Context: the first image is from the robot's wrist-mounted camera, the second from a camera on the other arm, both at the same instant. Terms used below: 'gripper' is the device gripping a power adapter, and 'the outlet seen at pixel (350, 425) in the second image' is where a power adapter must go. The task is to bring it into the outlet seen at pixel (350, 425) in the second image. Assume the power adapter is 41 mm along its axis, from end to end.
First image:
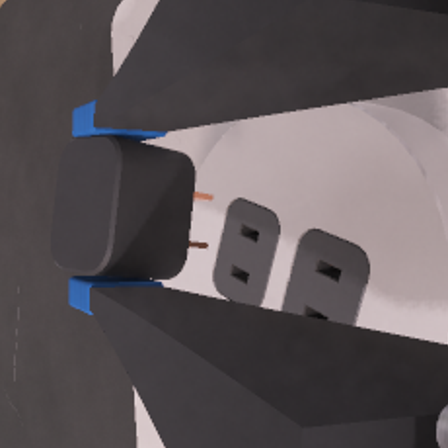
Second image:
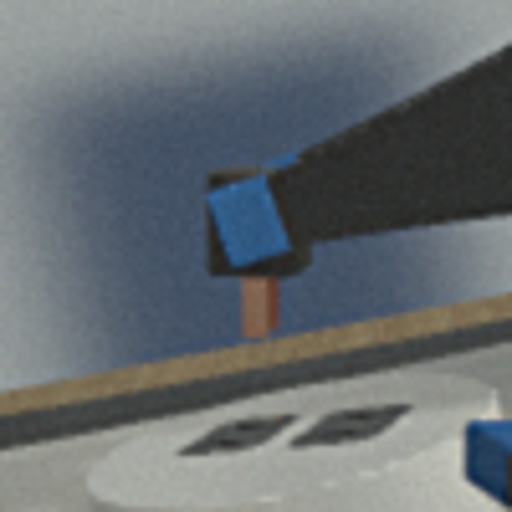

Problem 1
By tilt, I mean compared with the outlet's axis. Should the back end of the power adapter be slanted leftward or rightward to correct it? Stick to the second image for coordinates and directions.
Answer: It should be slanted leftward.

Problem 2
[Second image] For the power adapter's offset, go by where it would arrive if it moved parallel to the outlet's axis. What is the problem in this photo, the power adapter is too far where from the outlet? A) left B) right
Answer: A

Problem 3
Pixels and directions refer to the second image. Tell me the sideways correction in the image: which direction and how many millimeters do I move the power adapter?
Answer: Right, 17 mm

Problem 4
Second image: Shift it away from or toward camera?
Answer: Toward

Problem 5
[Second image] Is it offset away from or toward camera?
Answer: Away
